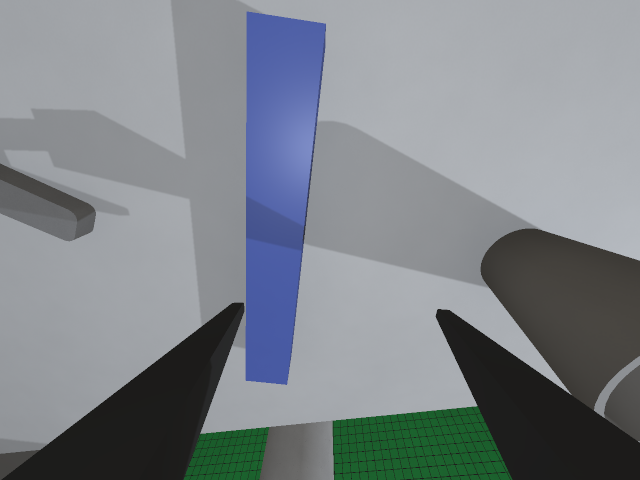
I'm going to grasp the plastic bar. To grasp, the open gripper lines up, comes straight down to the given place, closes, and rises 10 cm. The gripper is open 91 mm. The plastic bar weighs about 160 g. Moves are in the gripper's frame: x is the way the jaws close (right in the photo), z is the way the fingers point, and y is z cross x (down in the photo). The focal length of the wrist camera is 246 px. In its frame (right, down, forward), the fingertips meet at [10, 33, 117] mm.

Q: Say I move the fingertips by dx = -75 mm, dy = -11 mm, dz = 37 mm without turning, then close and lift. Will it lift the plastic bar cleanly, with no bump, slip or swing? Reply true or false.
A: false

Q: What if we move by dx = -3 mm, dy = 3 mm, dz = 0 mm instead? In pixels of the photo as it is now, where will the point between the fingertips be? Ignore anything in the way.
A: [333, 313]

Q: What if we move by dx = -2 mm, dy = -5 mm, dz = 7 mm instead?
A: [334, 292]

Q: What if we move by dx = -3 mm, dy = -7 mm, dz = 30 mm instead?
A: [331, 264]

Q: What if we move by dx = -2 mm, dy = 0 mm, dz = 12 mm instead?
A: [334, 293]
